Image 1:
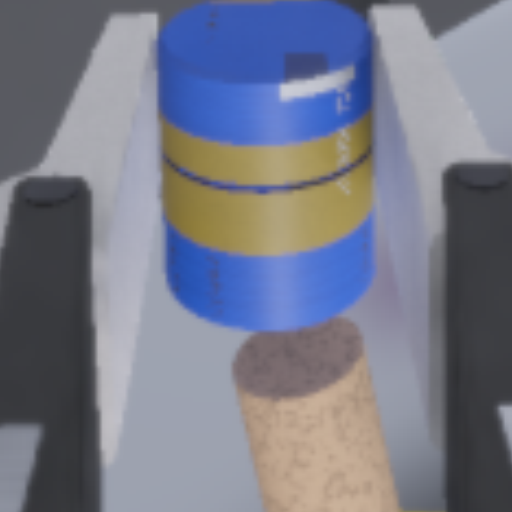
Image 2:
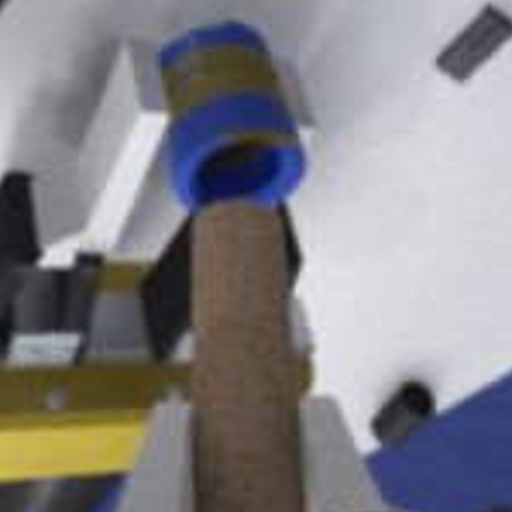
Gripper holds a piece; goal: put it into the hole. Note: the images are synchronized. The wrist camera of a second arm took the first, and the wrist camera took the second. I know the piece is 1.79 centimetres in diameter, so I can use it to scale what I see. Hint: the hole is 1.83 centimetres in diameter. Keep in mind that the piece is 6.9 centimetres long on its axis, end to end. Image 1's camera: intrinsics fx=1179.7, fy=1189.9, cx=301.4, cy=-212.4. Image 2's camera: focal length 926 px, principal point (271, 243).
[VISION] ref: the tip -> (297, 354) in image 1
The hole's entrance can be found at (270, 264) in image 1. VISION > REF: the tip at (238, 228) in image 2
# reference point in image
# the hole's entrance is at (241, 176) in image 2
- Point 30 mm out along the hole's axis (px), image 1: (275, 464)
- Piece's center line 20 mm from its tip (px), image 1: (327, 486)
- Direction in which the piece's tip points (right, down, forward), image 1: [-0.20, -0.97, -0.15]
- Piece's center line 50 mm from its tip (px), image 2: (248, 472)
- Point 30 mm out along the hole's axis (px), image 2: (277, 300)
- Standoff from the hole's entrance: 12 mm
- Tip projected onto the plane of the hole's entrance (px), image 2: (224, 180)
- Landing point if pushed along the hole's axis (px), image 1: (295, 268)
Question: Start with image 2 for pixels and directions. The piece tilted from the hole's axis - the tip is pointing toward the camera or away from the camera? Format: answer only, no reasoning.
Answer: Away
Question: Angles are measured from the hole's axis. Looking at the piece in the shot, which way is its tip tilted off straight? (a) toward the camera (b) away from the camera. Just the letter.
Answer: b
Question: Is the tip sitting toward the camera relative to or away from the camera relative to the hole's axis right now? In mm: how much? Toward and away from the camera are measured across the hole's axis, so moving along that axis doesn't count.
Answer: Toward, 1 mm
